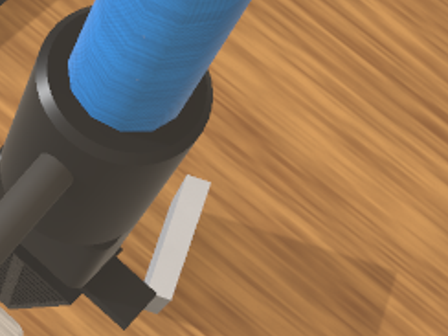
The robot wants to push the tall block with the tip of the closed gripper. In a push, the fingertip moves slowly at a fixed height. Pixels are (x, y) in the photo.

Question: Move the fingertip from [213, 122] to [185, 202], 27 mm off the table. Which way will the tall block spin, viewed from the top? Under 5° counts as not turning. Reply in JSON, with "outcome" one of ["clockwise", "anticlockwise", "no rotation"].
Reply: {"outcome": "no rotation"}

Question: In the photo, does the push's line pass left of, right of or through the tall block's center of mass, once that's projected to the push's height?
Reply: Through it
